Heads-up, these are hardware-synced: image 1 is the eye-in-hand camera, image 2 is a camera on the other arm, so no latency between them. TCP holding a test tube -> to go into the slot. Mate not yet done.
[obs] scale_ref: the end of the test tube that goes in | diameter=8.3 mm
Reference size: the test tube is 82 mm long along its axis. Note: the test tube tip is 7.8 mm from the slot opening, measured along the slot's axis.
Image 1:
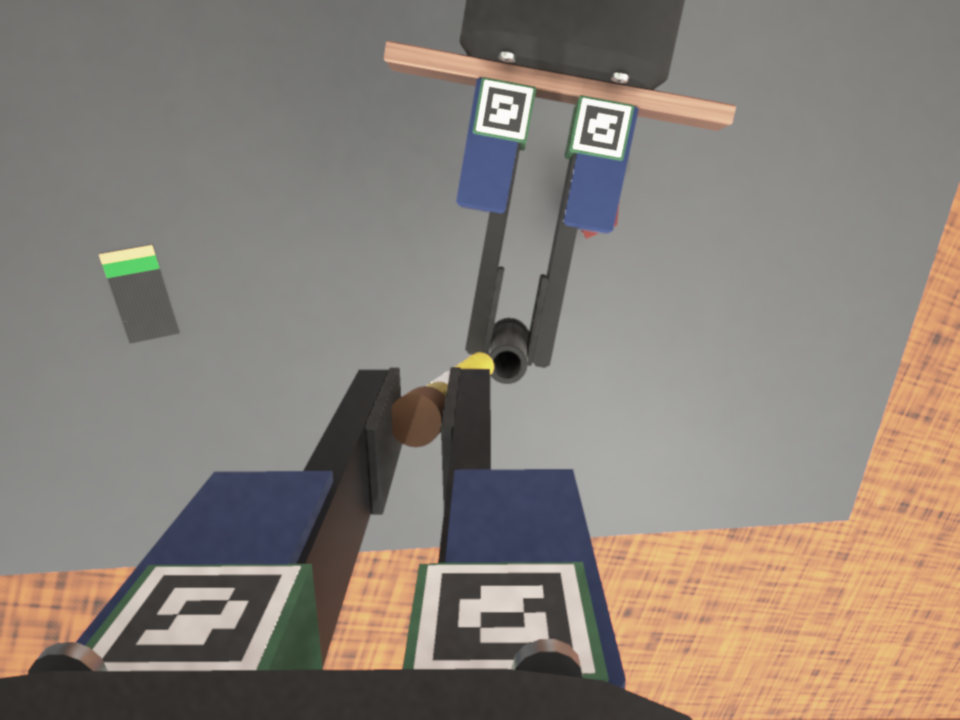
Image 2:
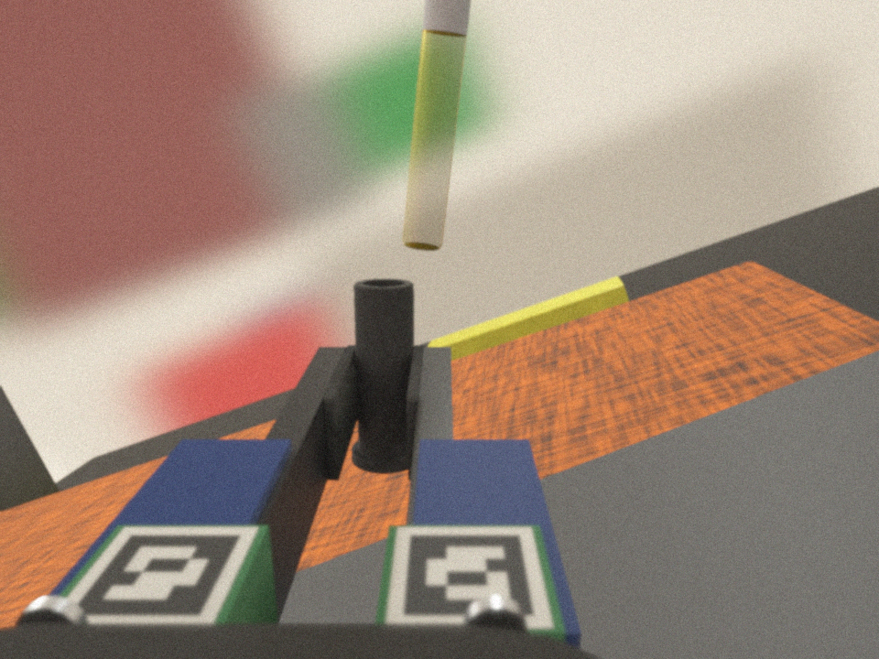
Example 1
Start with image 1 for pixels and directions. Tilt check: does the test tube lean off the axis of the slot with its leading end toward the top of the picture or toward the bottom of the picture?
down

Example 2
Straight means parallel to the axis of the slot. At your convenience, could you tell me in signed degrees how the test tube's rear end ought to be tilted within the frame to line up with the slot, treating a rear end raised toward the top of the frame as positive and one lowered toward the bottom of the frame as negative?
-7°

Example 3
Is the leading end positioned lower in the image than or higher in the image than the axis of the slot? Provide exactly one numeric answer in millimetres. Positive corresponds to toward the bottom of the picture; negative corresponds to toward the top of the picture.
-1.5

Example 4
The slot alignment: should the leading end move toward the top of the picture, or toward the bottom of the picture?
down

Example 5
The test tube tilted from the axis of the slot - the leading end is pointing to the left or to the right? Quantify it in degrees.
5 degrees right

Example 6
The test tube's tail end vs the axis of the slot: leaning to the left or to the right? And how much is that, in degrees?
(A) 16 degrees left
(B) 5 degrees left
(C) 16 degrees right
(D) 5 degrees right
B
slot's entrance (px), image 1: (507, 364)
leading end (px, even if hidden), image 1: (480, 365)
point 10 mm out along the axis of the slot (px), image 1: (506, 372)
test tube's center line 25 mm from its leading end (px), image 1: (466, 377)
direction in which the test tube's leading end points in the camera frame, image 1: [0.14, -0.12, 0.98]
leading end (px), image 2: (421, 246)
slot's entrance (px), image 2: (383, 283)
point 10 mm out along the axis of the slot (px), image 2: (383, 235)
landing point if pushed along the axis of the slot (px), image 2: (422, 283)
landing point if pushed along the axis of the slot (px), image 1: (481, 359)

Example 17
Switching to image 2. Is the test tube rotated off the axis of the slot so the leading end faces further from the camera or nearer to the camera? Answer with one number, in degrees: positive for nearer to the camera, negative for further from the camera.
-6

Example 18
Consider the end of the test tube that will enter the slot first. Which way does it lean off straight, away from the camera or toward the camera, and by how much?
Away from the camera, 6°

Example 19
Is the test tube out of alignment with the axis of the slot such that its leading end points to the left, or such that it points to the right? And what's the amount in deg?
6 degrees left
